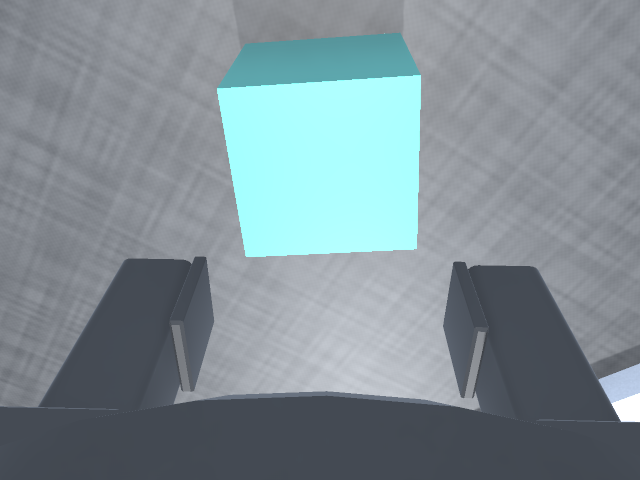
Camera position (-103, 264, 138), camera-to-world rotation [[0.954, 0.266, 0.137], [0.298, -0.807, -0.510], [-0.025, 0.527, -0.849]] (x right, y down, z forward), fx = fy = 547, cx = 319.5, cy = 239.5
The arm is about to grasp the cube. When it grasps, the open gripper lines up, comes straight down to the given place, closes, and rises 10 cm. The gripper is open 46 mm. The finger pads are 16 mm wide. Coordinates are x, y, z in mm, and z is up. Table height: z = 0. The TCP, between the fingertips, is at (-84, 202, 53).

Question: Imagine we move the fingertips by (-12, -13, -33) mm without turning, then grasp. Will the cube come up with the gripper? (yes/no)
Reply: no

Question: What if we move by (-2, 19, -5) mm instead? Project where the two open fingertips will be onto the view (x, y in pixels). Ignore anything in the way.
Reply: (224, 188) and (474, 192)

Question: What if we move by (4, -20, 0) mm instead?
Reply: (210, 363) and (425, 368)
